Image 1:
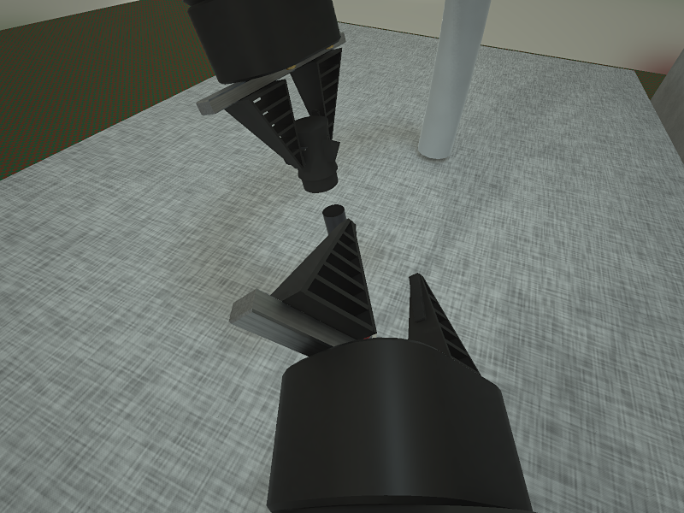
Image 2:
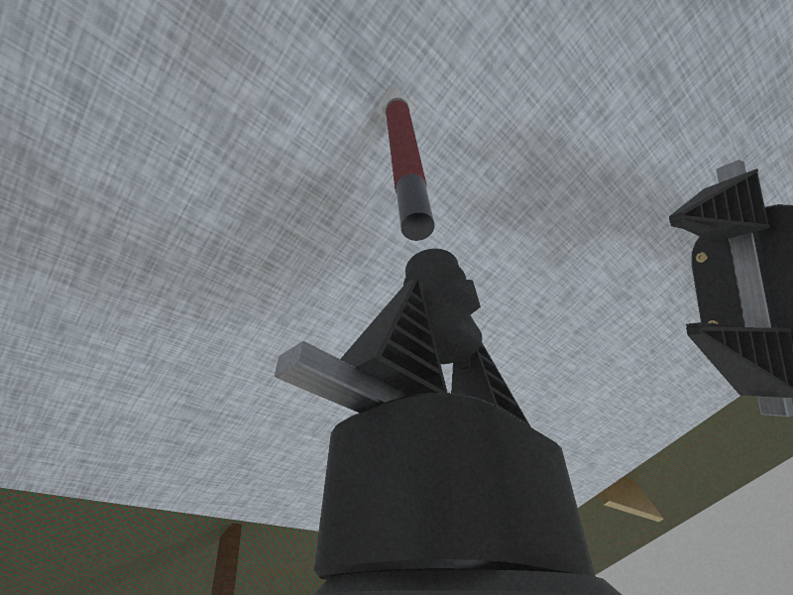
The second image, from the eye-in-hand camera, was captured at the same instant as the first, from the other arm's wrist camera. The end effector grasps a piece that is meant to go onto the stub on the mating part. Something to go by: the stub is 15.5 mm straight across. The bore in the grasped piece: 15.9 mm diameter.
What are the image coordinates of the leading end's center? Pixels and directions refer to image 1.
(321,184)

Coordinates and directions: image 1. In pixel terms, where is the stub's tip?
(333,210)

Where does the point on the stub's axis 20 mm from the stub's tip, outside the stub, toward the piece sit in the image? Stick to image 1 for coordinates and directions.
(327,185)

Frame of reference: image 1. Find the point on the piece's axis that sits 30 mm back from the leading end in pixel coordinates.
(310,139)

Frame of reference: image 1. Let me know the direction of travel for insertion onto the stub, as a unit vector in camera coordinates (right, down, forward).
[0.18, 0.76, 0.62]

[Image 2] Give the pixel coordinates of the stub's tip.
(417,227)

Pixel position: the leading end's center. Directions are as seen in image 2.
(431,269)

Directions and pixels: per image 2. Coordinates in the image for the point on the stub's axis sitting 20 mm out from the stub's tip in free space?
(422,255)

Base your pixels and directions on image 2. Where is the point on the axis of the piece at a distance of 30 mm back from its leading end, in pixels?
(442,323)

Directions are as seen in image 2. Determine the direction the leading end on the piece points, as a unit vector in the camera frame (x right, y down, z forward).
[-0.06, -0.71, 0.70]

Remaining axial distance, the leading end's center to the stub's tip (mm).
24.2 mm

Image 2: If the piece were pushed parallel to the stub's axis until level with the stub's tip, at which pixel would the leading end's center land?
(425,234)

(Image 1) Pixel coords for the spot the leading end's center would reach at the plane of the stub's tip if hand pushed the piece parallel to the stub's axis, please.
(328,215)

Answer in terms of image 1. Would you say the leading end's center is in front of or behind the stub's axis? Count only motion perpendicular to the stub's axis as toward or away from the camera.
In front

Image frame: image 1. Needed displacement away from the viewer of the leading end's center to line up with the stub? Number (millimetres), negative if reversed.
4.1

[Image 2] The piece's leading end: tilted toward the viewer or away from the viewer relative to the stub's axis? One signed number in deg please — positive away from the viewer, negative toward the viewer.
0
